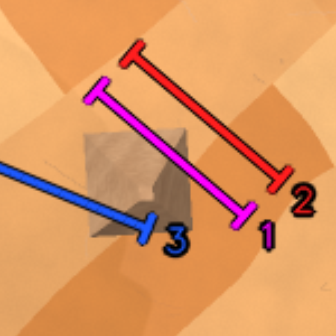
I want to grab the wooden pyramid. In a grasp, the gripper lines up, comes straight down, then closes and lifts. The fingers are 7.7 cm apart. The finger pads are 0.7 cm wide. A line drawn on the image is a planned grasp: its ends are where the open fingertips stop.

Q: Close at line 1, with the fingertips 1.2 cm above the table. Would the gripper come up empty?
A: Yes.
